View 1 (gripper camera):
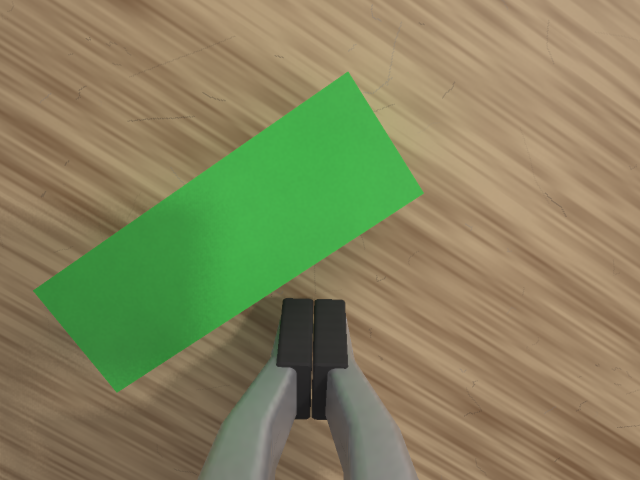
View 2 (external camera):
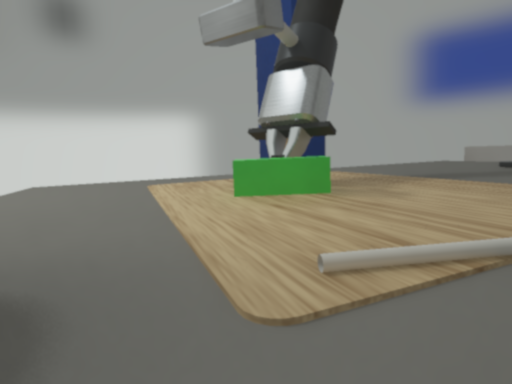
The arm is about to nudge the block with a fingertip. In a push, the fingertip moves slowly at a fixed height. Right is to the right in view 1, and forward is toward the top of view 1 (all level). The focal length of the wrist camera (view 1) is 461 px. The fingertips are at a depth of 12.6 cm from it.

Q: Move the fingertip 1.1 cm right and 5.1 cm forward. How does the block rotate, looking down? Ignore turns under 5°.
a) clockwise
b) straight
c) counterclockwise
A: c
